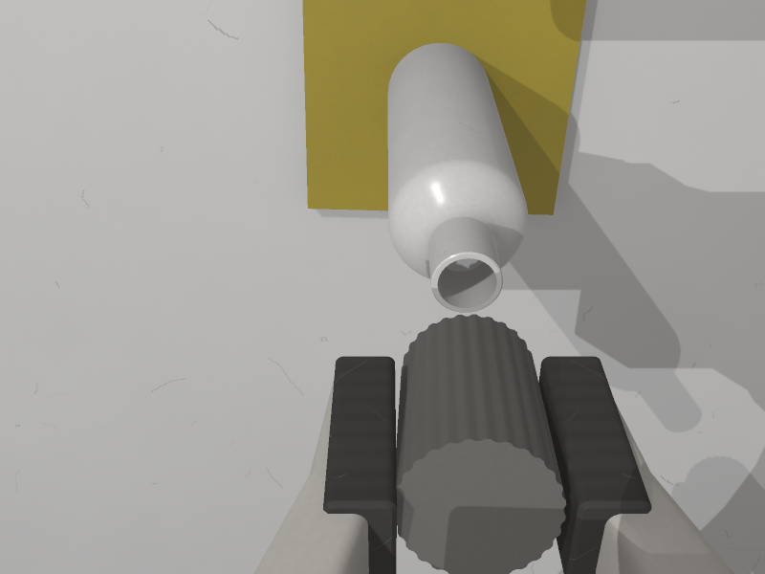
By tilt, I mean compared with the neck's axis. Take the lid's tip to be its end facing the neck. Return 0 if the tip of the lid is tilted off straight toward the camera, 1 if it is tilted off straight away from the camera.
1
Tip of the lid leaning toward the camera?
No
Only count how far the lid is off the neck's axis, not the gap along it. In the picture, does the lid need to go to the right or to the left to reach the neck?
It needs to go to the right.
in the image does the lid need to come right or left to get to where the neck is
right
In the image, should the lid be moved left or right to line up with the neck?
Right
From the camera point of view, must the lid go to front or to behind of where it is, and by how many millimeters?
To front, 3.0 mm
